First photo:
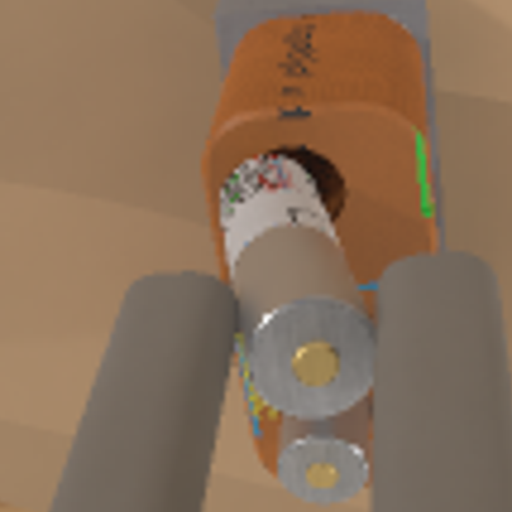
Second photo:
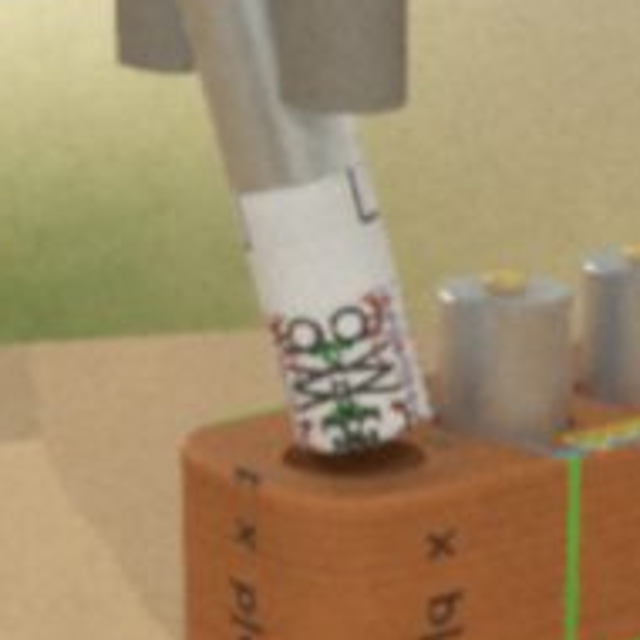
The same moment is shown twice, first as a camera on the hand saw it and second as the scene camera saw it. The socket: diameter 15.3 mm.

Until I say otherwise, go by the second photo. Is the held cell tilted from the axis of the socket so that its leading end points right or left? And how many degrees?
Right, 15 deg
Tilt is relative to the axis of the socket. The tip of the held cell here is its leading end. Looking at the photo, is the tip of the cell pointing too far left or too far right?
It's pointing too far right.
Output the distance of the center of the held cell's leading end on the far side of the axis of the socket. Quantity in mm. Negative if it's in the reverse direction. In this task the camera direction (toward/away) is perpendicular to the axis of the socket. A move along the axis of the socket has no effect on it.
-3.1
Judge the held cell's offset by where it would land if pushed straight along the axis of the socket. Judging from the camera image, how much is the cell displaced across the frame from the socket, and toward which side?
1.3 mm toward the right
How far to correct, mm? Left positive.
1.3 mm
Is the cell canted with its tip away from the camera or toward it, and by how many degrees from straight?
Tip toward the camera, 4°
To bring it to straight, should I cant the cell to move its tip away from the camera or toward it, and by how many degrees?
Tip away from the camera, 4°
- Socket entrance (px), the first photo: [293, 193]
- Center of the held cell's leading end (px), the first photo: [268, 202]
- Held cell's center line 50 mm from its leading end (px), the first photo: [315, 361]
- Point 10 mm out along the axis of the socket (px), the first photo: [288, 228]
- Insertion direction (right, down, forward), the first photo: [0.00, -0.38, 0.93]
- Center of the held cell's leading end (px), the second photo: [366, 430]
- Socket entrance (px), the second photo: [353, 455]
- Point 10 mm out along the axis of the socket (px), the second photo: [353, 365]
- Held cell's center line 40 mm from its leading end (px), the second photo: [267, 61]
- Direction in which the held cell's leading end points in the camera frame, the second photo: [0.28, 0.95, 0.17]
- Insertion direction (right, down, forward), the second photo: [0.03, 0.96, 0.28]
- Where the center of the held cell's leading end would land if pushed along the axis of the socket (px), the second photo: [366, 465]
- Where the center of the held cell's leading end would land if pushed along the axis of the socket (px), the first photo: [270, 189]
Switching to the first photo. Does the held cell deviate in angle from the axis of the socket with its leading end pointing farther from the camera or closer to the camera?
Farther
